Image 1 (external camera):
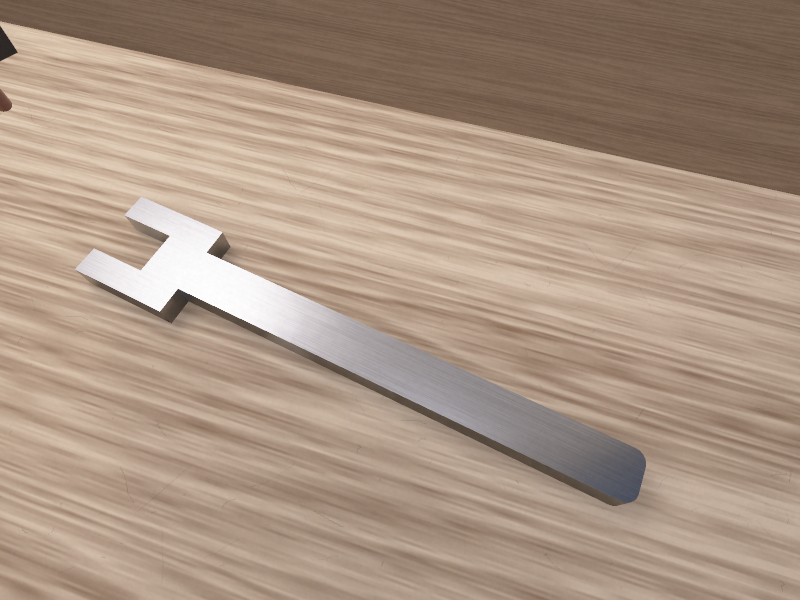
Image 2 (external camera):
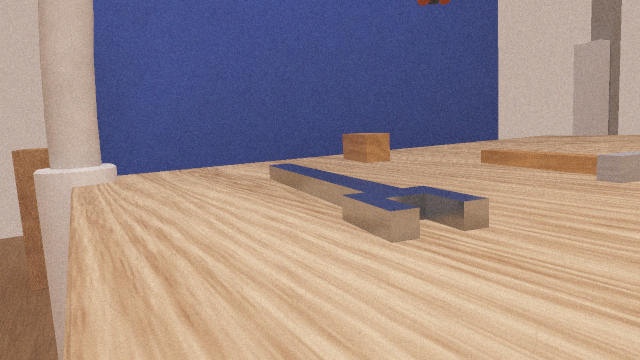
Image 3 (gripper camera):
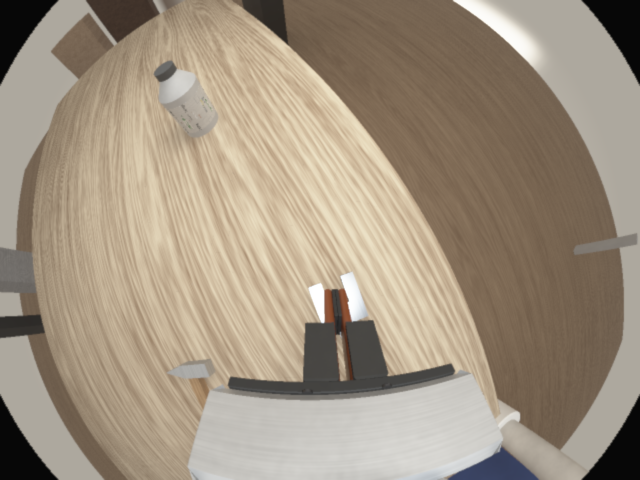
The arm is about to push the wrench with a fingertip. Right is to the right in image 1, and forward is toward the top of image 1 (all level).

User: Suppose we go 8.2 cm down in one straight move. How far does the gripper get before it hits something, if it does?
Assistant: All the way
